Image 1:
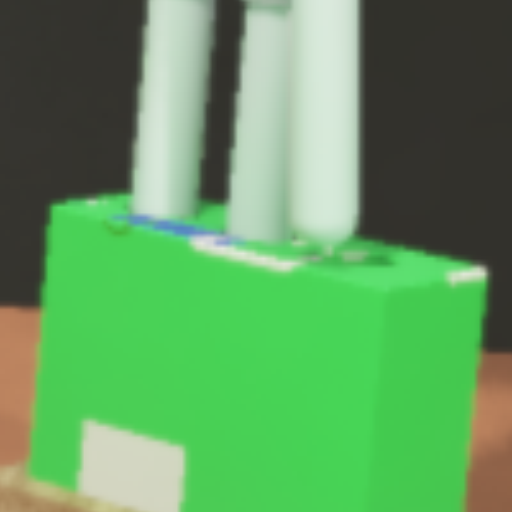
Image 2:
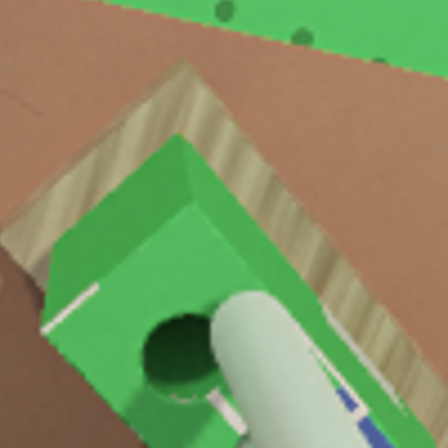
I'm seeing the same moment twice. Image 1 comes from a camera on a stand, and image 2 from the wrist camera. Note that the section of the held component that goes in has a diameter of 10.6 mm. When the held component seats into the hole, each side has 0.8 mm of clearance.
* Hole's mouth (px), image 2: [186, 359]
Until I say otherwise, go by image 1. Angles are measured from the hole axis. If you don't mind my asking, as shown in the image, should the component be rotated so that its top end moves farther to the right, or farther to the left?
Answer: Its top end should move 5° farther to the right.
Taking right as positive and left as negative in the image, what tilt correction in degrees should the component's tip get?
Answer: -5°
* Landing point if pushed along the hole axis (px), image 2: [242, 314]
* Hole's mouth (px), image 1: [359, 257]
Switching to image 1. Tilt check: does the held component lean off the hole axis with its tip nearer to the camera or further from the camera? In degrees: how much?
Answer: 1° further
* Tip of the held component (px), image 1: [322, 247]
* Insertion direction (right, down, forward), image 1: [-0.10, 0.99, 0.11]
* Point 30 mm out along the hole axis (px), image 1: [377, 69]
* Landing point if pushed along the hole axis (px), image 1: [321, 264]
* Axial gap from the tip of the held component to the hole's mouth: 3 mm
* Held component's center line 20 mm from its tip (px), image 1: [324, 120]
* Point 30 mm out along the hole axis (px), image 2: [196, 446]
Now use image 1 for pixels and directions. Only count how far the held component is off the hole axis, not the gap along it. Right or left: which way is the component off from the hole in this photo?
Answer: It's off to the left.
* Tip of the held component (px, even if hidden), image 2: [244, 320]
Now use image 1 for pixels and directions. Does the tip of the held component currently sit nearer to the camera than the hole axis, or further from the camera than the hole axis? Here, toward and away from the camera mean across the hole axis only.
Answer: Nearer
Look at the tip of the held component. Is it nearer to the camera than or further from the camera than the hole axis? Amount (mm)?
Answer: 8 mm nearer
